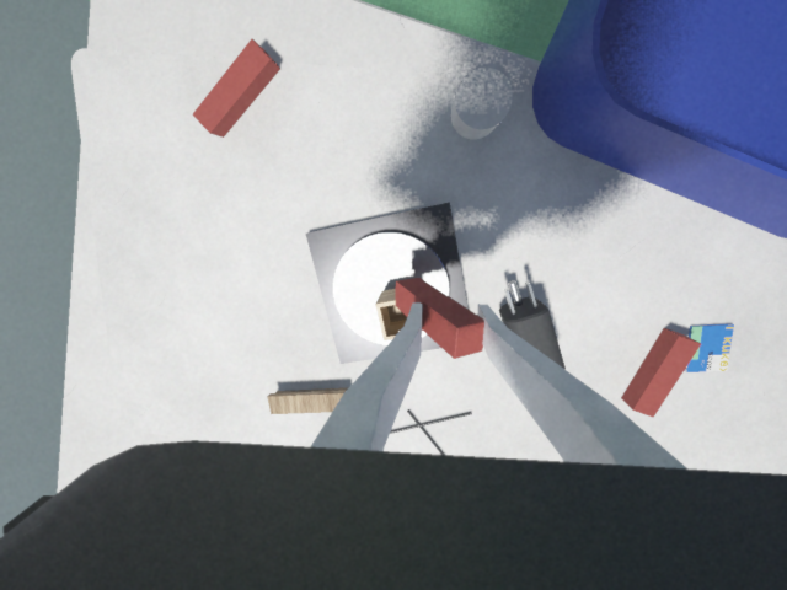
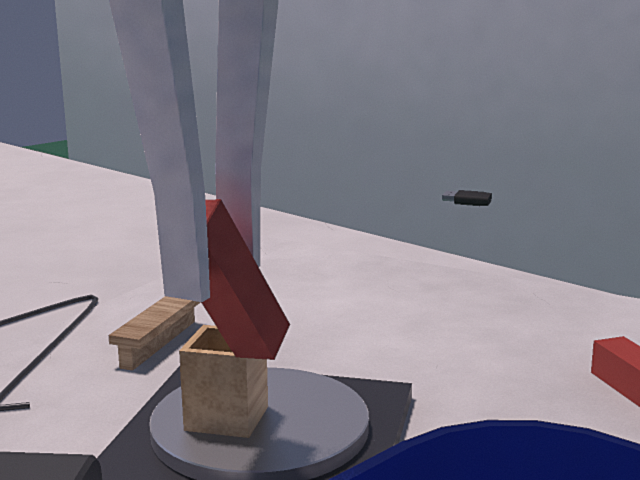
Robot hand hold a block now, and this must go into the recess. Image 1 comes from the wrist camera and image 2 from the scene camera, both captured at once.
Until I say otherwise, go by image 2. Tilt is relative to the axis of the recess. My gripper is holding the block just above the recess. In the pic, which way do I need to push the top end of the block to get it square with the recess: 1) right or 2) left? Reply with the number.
1
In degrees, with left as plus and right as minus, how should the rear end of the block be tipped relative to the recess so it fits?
-21°
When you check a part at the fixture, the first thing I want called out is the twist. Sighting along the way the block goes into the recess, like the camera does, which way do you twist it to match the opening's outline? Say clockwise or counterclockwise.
counterclockwise
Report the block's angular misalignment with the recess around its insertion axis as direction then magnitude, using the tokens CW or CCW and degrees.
CW 12
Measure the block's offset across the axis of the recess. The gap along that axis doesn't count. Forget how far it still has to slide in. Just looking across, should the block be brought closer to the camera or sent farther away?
farther away
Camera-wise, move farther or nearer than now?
Farther
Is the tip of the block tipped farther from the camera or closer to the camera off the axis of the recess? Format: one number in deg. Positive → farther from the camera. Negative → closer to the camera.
23
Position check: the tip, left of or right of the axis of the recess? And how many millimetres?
12.8 mm right
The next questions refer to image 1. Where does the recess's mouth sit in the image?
(398, 319)
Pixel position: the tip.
(407, 291)
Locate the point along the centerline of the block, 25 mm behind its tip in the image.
(431, 310)
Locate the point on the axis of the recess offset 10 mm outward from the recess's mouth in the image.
(397, 326)
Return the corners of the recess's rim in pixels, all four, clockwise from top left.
(379, 307), (411, 301), (417, 332), (386, 337)
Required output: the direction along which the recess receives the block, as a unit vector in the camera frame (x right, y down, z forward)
[0.09, -0.25, 0.96]
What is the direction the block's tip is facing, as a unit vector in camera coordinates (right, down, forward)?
[-0.42, -0.35, 0.84]
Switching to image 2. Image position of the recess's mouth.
(223, 340)
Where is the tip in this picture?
(263, 341)
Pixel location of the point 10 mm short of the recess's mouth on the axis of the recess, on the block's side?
(222, 311)
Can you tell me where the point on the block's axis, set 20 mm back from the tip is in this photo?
(239, 300)
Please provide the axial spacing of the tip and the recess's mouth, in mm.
4.4
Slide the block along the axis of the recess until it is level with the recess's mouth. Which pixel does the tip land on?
(264, 354)
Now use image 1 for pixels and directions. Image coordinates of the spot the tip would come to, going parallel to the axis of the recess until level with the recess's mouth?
(407, 289)
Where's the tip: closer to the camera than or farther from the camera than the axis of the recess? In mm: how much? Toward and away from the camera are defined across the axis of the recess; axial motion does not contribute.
18.3 mm closer
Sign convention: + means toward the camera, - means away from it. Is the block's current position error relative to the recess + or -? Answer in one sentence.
The error is +.
